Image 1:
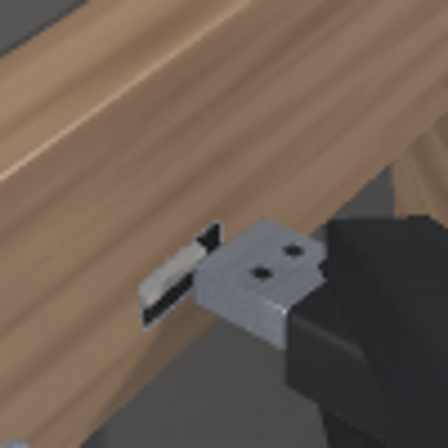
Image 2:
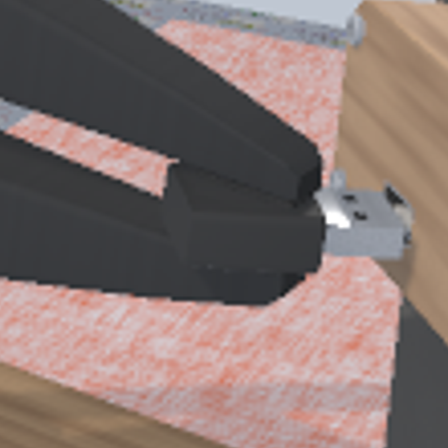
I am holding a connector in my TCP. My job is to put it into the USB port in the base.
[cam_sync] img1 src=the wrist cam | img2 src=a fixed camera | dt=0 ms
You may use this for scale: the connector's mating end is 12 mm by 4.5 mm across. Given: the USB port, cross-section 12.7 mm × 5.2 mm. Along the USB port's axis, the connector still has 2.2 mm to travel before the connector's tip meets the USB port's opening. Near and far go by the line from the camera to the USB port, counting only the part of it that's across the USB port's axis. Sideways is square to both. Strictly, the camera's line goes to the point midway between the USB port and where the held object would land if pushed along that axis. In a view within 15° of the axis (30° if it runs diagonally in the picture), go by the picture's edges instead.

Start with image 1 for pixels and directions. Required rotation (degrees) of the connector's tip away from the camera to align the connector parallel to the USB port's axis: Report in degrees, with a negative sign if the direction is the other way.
0
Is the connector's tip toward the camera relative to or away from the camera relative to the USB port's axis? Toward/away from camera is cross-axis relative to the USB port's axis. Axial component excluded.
away
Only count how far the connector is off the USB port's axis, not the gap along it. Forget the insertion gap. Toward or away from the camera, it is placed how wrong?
Too far away from the camera
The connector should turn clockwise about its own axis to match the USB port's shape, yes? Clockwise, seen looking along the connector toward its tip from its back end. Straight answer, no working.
no
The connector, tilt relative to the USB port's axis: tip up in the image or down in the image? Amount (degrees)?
0°
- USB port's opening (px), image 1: (182, 273)
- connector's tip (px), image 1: (228, 257)
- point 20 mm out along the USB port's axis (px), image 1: (360, 368)
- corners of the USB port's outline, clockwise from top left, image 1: (139, 287), (218, 220), (222, 261), (144, 329)
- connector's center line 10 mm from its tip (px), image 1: (315, 301)
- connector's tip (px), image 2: (392, 224)
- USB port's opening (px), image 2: (397, 214)
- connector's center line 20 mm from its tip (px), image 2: (253, 217)
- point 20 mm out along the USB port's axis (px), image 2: (259, 206)
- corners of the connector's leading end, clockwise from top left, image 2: (383, 190), (407, 229), (401, 260), (378, 219)
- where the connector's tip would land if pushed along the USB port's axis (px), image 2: (407, 225)
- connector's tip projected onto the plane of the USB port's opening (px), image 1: (211, 249)
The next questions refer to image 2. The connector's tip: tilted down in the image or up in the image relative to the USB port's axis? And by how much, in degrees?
0°
